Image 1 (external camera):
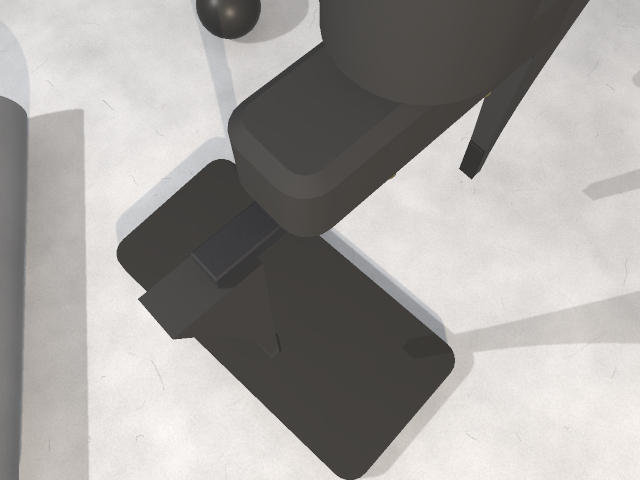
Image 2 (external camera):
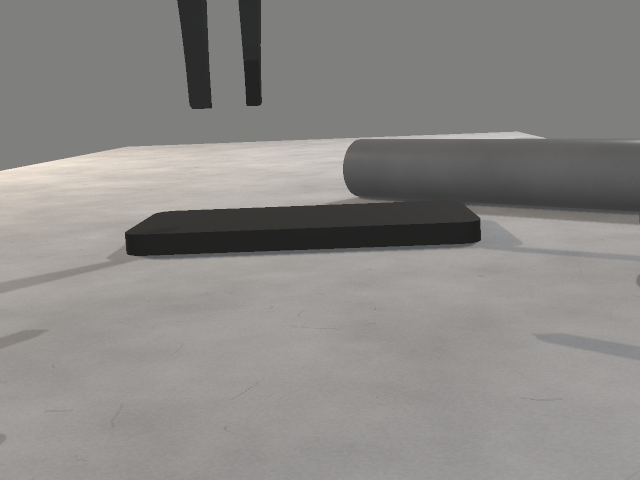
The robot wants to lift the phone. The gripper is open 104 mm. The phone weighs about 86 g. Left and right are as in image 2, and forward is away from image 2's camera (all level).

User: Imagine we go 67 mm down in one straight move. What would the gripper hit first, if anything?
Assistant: The phone
